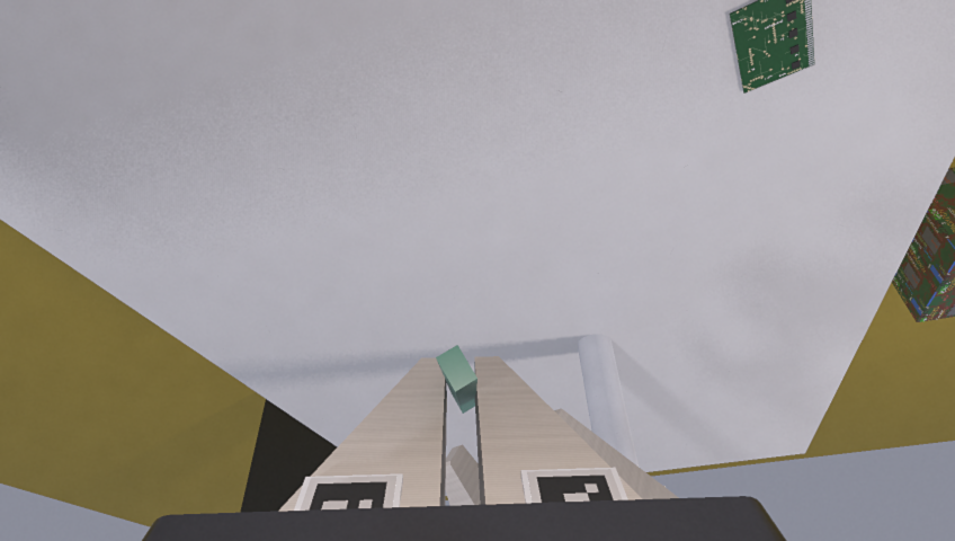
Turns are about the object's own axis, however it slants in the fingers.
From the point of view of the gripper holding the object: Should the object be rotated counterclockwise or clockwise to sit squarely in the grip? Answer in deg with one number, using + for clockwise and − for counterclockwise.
29.4
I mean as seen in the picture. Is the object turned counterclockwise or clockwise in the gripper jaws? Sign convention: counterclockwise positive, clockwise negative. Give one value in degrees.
29.4
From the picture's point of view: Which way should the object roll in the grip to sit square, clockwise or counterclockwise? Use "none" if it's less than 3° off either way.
clockwise
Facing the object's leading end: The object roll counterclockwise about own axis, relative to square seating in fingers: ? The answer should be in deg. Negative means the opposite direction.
-29.4
